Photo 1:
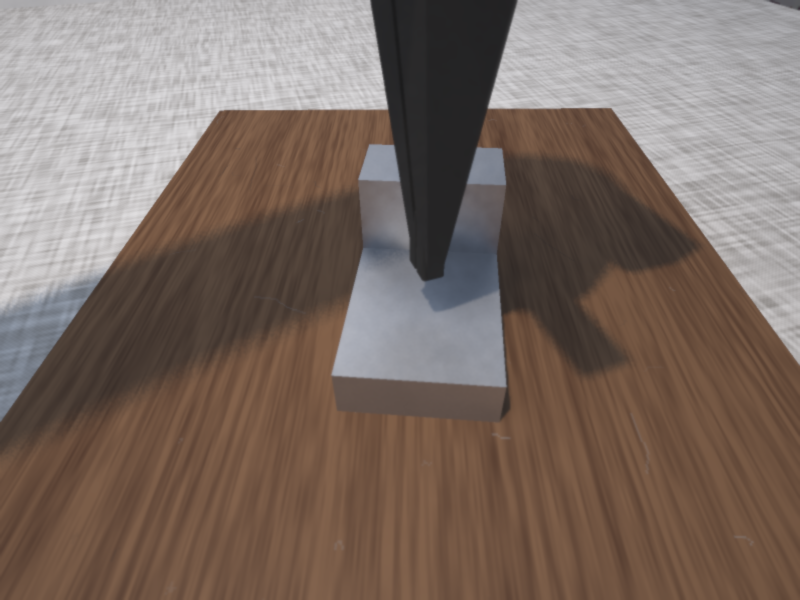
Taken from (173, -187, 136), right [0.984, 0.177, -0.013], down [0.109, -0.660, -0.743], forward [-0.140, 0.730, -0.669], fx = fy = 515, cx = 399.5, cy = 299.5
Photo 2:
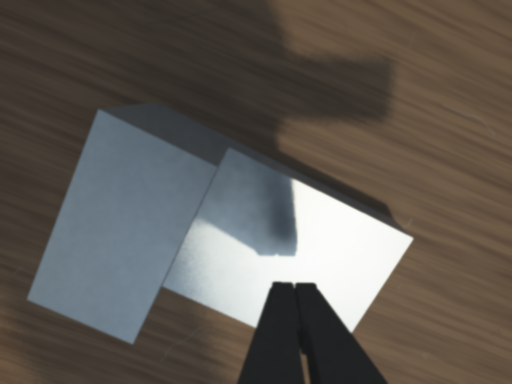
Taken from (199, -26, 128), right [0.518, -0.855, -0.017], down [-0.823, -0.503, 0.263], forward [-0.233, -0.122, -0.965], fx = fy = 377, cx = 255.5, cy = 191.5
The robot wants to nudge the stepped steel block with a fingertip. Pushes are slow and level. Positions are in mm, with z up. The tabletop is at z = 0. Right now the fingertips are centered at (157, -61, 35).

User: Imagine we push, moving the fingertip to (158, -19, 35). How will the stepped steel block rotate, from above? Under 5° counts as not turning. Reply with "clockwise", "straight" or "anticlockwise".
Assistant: straight

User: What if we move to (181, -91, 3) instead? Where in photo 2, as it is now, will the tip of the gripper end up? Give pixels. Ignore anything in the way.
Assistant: (394, 232)
